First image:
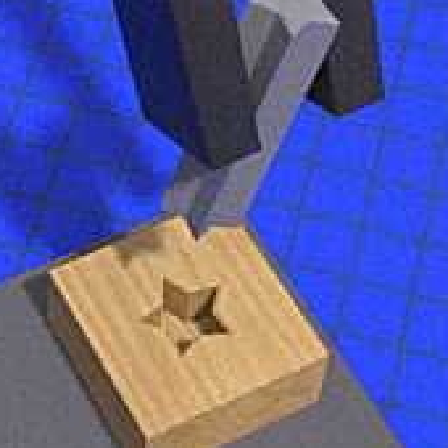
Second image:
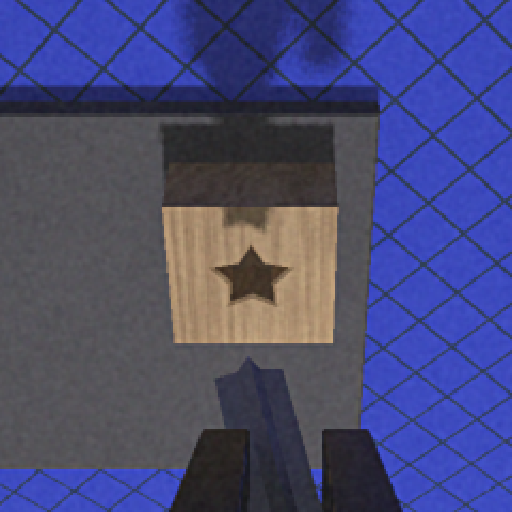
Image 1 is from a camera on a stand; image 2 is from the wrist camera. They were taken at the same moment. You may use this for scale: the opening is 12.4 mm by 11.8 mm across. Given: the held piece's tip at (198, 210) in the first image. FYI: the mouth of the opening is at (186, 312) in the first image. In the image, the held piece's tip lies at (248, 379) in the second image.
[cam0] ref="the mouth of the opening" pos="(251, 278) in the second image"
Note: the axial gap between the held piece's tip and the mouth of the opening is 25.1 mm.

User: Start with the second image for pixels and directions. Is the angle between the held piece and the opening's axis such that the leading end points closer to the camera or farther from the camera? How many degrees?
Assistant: 3° closer
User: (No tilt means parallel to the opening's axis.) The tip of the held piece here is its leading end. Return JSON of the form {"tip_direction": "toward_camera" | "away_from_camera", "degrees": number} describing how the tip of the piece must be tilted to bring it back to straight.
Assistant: {"tip_direction": "away_from_camera", "degrees": 3}
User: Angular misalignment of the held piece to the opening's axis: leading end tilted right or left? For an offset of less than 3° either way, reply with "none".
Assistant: left
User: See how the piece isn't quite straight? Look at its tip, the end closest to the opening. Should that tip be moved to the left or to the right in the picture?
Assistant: Right
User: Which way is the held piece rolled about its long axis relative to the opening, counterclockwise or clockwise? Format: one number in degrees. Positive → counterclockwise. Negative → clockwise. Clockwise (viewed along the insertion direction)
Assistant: 0
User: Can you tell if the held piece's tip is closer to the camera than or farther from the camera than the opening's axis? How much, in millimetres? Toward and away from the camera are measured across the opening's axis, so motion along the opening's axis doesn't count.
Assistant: 0.1 mm closer
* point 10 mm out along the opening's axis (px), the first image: (191, 273)
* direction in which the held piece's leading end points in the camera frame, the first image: [-0.19, 0.62, 0.76]
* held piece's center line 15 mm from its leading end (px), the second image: (266, 454)
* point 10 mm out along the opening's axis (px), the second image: (250, 316)
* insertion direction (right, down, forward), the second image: [0.00, -0.65, 0.76]
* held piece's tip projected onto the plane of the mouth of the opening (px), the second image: (252, 278)
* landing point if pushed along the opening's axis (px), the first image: (186, 311)
